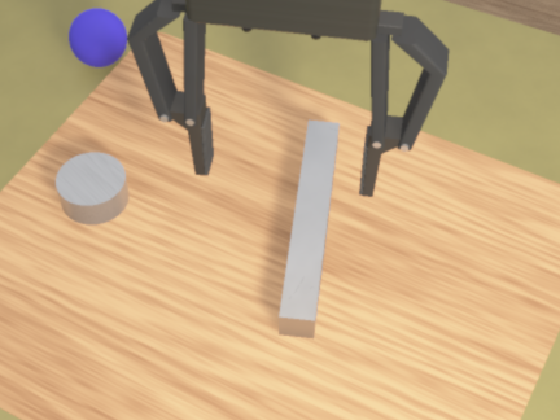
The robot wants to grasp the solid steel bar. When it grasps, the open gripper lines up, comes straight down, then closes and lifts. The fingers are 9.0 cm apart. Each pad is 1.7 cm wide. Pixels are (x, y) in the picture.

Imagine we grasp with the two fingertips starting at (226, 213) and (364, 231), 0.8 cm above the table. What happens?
It's held firmly, and lifts cleanly.
